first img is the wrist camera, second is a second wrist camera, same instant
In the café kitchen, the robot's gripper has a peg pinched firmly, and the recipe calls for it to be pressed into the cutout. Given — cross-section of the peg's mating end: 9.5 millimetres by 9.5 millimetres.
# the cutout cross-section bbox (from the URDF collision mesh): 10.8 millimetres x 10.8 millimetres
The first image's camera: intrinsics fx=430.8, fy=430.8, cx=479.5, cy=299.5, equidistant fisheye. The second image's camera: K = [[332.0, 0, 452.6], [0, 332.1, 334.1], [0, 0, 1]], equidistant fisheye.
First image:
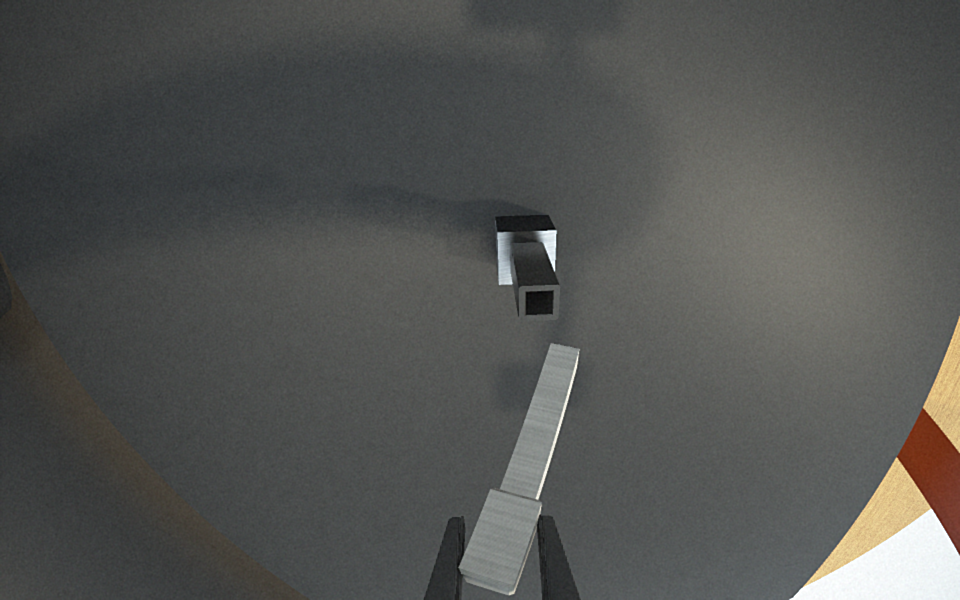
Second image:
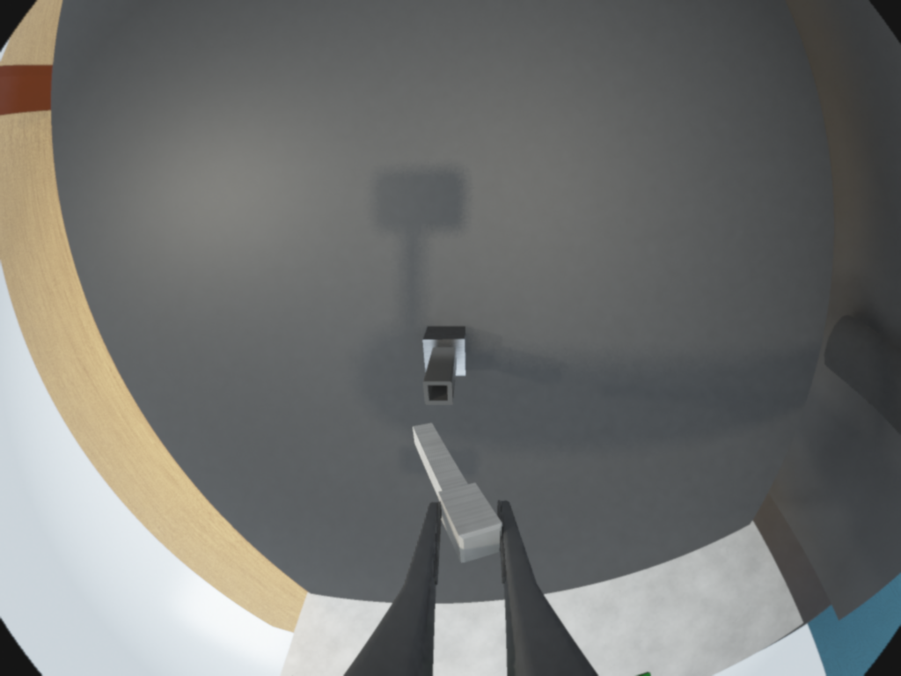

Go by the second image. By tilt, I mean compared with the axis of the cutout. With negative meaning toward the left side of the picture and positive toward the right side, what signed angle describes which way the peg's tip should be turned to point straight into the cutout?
+18°
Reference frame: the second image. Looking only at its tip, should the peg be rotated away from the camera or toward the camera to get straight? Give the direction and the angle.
Toward the camera, 17°
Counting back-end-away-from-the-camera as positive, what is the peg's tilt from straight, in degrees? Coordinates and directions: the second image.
-17 degrees
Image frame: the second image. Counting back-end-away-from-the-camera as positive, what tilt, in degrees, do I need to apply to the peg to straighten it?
17 degrees
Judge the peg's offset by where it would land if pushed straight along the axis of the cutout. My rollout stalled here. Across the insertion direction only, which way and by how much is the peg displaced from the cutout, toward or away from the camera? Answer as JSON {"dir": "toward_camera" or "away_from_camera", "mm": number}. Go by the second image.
{"dir": "away_from_camera", "mm": 1.1}
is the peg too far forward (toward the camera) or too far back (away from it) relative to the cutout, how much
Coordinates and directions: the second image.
too far back, 1.1 mm
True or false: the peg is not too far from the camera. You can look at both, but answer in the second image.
False
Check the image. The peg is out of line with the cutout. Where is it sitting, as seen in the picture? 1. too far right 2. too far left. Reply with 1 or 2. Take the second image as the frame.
2
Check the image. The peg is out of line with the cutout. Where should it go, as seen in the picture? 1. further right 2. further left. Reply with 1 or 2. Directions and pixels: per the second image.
1
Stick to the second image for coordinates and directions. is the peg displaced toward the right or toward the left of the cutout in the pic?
toward the left
